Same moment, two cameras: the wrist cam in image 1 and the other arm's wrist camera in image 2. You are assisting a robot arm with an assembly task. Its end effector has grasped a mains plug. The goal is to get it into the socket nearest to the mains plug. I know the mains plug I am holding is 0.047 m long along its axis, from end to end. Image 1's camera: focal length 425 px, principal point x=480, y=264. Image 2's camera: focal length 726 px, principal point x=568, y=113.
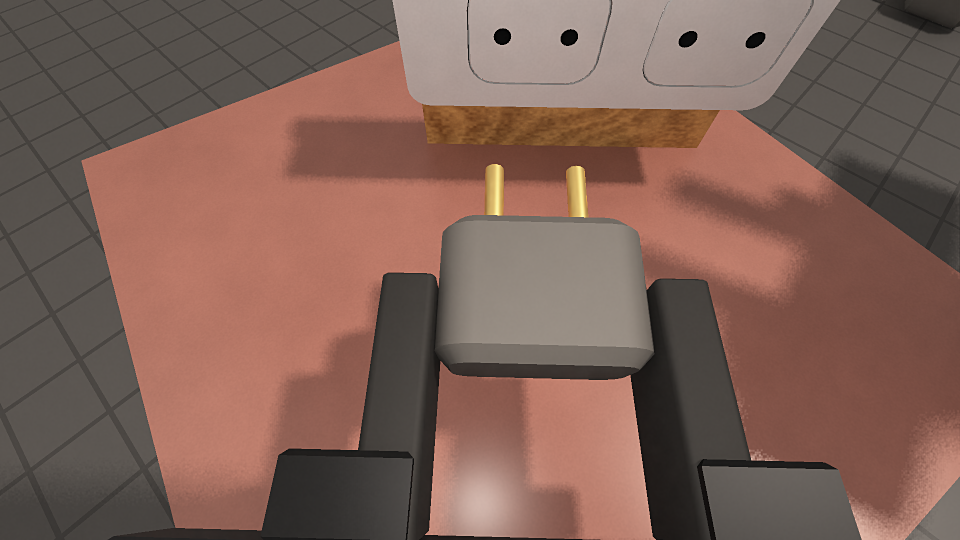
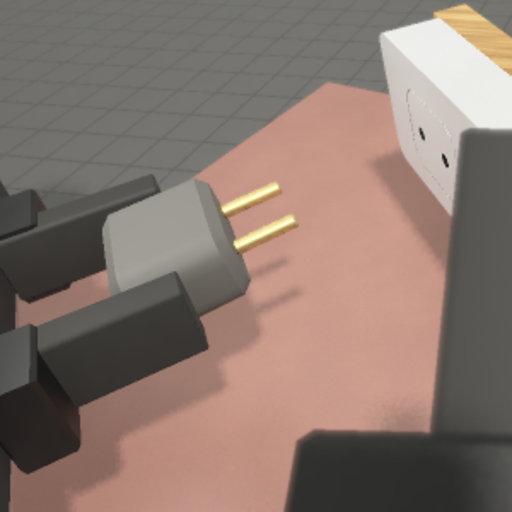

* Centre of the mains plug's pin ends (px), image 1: x=534, y=169
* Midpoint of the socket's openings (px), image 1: x=535, y=37
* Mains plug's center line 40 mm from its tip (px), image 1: x=539, y=336
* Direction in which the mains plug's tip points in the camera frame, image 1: [0.03, -0.92, 0.38]
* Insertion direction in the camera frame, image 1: [0.02, -0.87, 0.49]
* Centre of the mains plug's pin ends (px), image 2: x=287, y=202
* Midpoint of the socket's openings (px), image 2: x=433, y=147
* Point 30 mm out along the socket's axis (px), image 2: x=342, y=178
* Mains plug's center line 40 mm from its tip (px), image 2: x=148, y=267
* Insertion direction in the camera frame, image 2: [0.84, -0.30, 0.44]
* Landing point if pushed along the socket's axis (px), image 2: x=432, y=151
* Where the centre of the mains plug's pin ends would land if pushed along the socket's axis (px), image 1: x=528, y=46
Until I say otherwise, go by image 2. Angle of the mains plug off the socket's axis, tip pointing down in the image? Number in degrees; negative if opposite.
-6
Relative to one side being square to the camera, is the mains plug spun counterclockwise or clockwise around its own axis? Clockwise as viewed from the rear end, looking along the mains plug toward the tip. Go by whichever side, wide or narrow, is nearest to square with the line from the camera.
Clockwise
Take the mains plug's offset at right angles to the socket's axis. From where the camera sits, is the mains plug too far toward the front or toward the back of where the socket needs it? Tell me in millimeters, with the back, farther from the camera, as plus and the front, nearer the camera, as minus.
+3.2 mm
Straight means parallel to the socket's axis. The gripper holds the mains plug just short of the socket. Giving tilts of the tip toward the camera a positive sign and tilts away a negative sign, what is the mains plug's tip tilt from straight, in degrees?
+4°
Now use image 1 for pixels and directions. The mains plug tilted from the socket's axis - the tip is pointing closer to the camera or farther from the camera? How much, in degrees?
Closer, 7°
